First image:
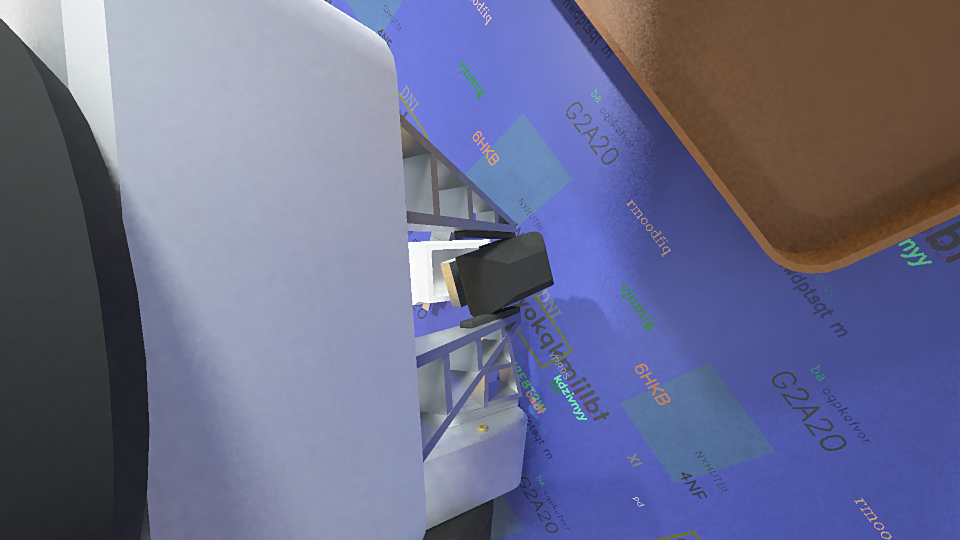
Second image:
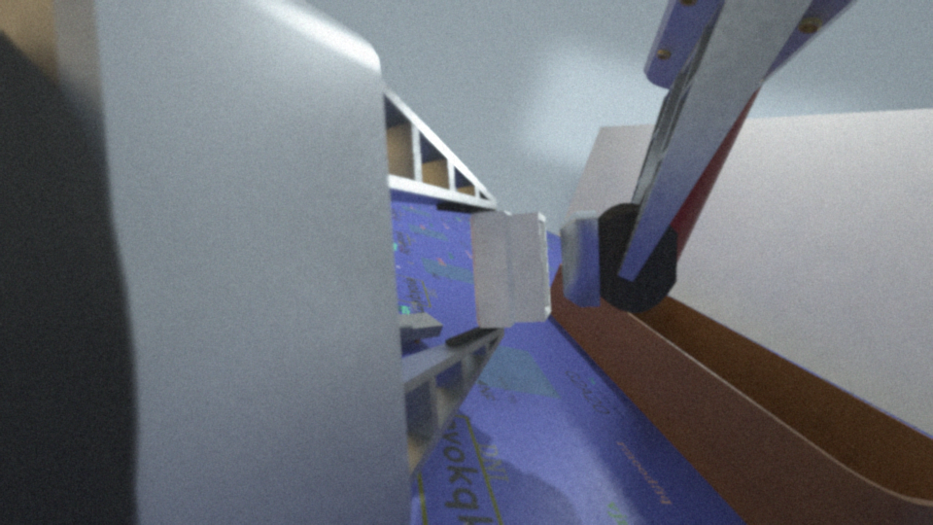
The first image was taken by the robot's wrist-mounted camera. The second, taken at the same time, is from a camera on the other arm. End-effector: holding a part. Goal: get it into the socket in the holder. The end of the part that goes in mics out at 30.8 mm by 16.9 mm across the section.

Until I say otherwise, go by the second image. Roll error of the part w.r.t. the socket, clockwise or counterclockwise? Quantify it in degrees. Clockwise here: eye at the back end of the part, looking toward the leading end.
Counterclockwise, 13 degrees
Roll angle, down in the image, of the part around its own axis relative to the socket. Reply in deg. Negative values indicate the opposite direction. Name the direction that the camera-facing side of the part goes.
13
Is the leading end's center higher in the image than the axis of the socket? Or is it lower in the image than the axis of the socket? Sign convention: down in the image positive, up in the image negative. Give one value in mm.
-2
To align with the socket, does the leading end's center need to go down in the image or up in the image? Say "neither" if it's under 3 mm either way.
neither
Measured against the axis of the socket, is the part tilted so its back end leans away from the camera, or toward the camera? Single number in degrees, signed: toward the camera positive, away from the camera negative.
-1
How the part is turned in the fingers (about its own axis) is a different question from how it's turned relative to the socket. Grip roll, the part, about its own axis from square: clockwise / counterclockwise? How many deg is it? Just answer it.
Counterclockwise, 13 degrees
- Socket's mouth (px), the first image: (467, 270)
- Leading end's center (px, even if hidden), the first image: (471, 272)
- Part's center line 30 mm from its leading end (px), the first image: (519, 272)
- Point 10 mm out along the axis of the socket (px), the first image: (480, 270)
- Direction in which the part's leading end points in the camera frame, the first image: [-0.56, 0.01, 0.83]
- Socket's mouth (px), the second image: (545, 265)
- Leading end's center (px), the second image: (562, 258)
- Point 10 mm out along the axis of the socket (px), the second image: (573, 263)
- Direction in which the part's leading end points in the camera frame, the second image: [-0.96, 0.04, 0.27]
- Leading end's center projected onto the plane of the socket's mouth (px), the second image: (544, 259)
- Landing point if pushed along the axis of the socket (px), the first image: (463, 272)
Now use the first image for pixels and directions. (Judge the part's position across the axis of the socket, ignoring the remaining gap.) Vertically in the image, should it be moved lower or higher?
Higher
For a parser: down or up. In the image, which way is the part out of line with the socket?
down
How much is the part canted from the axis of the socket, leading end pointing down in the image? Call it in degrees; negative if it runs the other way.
1
